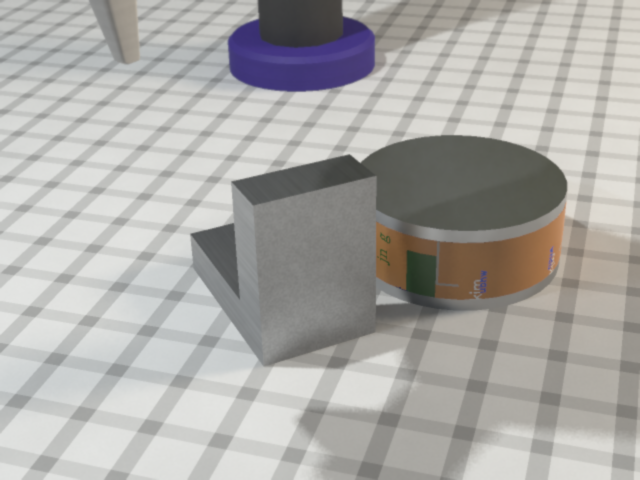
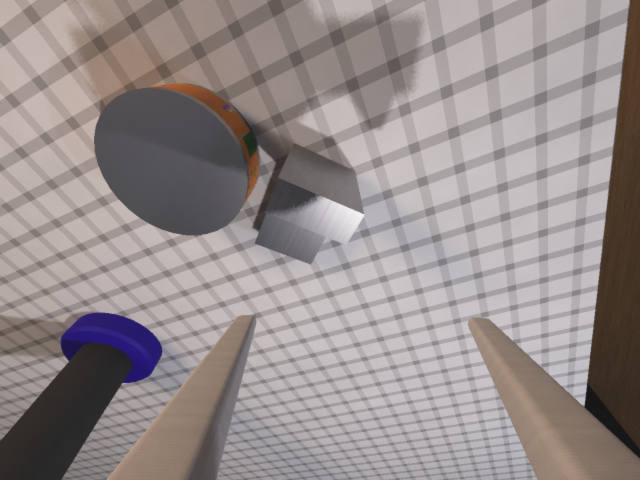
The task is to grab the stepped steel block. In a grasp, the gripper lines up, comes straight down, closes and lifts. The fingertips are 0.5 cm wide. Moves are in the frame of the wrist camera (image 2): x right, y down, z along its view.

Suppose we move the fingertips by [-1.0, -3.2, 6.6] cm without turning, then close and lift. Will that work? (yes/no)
no
